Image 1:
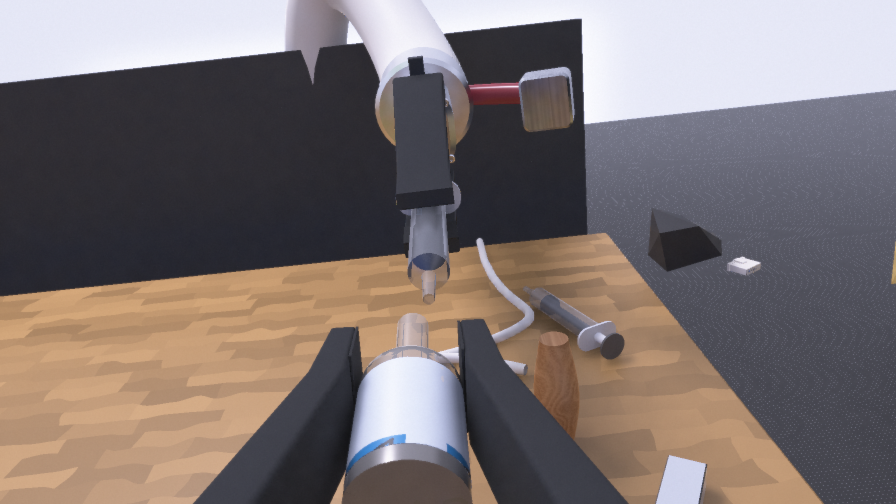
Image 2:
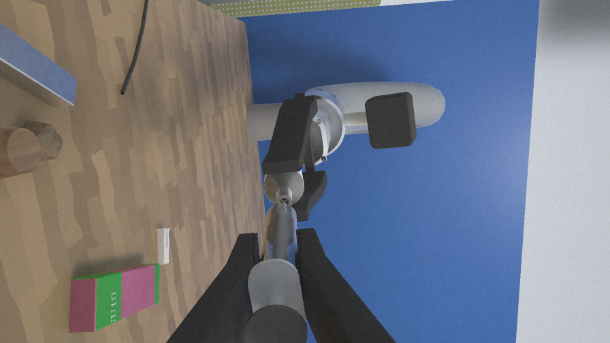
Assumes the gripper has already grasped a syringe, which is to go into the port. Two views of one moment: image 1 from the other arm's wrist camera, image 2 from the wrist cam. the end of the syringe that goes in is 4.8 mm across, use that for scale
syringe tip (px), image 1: (429, 299)
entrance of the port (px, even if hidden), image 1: (412, 325)
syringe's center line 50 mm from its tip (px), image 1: (428, 232)
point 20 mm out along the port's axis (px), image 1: (413, 289)
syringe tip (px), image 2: (282, 204)
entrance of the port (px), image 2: (284, 202)
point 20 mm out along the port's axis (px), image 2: (284, 216)
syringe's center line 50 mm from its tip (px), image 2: (280, 247)
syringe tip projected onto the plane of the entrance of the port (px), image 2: (282, 194)
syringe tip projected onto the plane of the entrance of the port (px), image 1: (429, 326)
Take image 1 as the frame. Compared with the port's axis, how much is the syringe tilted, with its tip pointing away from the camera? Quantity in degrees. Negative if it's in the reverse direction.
-1
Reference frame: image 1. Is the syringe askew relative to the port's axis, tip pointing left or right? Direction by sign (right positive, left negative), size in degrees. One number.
0
